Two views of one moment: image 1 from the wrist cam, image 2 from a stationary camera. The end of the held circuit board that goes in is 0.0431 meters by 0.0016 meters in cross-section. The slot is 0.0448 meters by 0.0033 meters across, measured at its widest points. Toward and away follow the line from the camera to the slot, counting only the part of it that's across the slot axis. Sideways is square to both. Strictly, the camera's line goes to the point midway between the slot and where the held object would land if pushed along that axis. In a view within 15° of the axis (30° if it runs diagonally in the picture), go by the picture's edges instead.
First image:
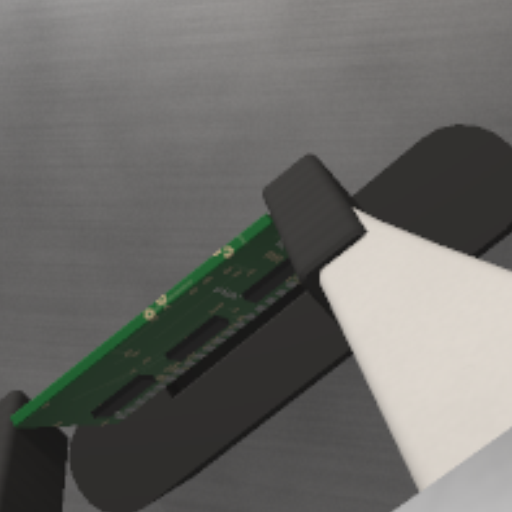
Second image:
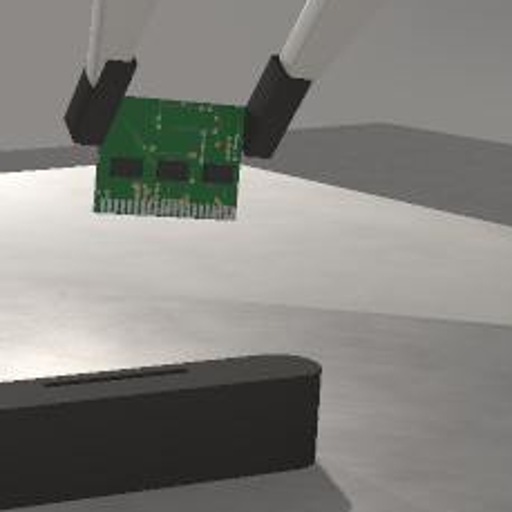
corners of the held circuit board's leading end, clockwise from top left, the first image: (113, 414), (324, 250), (330, 258), (118, 423)
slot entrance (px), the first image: (246, 328)
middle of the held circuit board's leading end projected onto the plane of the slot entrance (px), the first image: (299, 315)
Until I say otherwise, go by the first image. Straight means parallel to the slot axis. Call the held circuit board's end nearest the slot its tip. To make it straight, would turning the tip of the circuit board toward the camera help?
Yes
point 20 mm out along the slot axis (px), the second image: (120, 309)
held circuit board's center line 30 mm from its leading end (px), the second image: (174, 106)
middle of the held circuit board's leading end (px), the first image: (219, 338)
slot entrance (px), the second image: (117, 377)
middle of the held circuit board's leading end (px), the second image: (165, 216)
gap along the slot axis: 46.4 mm
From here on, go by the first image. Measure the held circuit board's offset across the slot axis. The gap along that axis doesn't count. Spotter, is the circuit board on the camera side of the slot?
Yes
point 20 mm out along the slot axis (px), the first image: (212, 337)
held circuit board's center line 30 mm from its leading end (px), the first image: (141, 324)
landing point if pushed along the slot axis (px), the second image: (158, 378)
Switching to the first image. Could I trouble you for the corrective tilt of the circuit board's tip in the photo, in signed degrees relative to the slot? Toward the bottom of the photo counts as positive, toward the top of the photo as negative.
-8°
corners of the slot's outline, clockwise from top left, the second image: (42, 383), (185, 368), (191, 371), (46, 387)
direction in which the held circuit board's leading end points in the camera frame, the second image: [-0.07, 0.99, 0.11]
